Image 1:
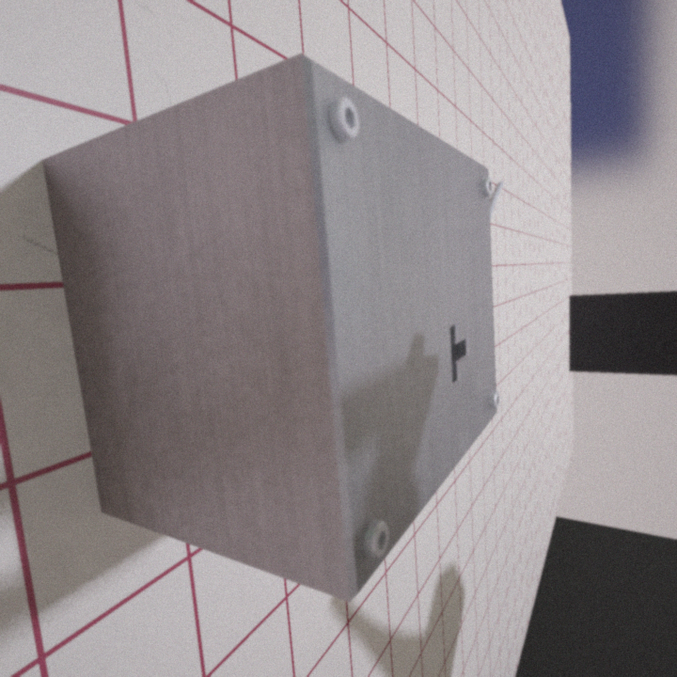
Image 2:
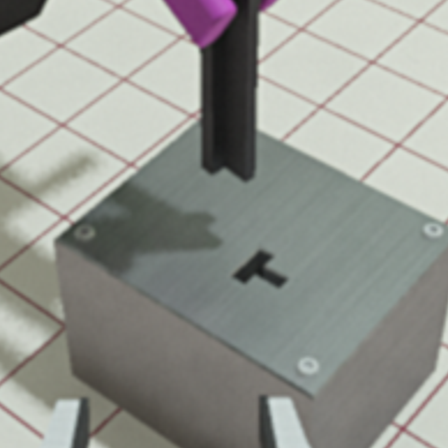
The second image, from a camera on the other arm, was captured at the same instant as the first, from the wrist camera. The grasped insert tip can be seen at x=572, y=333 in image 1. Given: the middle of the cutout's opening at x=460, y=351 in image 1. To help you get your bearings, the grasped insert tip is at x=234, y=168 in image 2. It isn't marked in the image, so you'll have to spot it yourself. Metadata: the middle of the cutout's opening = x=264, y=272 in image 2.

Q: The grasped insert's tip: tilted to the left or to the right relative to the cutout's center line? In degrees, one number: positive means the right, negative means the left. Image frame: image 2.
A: 0

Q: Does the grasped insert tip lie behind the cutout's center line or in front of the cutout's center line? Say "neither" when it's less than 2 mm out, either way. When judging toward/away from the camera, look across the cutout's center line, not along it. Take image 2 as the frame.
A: behind

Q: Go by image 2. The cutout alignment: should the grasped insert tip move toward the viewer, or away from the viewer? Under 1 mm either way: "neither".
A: toward

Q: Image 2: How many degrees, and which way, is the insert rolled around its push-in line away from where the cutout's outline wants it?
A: 9° clockwise.

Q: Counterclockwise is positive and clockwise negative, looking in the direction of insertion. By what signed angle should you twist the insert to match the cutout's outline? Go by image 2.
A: +9°

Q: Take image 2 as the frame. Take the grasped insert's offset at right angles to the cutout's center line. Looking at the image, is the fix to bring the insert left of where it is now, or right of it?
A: The fix is to bring it right.
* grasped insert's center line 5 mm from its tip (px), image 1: x=611, y=333
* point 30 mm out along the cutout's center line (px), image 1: x=642, y=354
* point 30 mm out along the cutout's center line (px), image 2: x=267, y=177
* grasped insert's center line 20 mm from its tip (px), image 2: x=234, y=100
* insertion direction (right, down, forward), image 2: [0.02, 0.71, 0.70]
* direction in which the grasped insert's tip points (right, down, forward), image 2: [0.02, 0.71, 0.70]
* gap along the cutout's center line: 20.9 mm
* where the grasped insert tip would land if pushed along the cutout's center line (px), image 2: x=233, y=232
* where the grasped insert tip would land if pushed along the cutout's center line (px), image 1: x=436, y=333

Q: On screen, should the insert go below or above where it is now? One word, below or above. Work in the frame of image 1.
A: below

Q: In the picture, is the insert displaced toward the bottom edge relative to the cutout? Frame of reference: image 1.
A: No

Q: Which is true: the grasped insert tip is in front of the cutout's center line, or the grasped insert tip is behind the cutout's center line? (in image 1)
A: in front
